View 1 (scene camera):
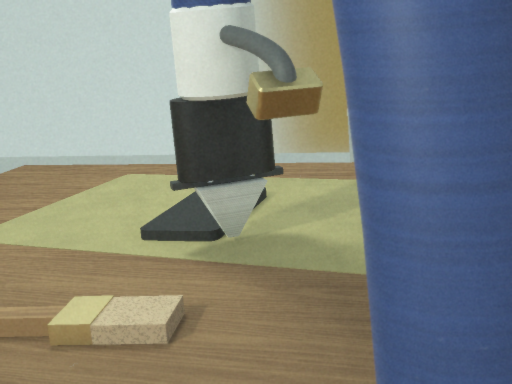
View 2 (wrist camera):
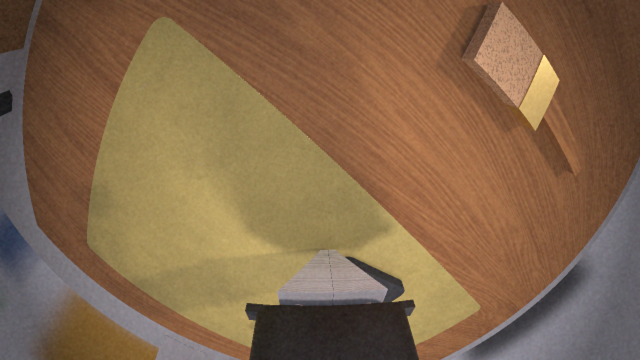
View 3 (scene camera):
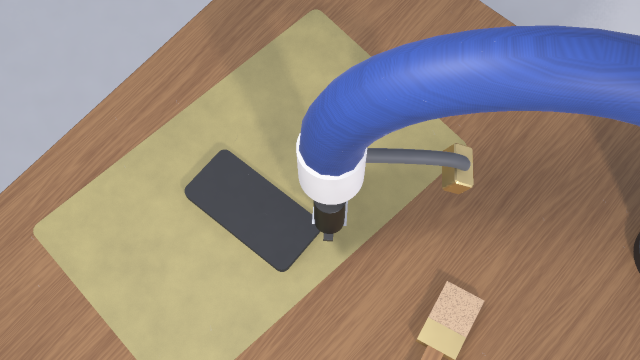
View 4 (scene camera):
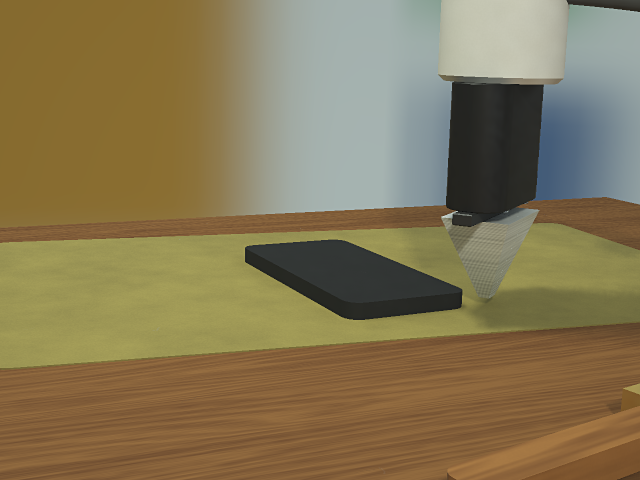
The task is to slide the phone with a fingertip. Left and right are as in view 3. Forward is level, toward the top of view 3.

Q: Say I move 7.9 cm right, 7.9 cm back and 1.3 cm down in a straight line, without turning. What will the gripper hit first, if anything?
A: The table
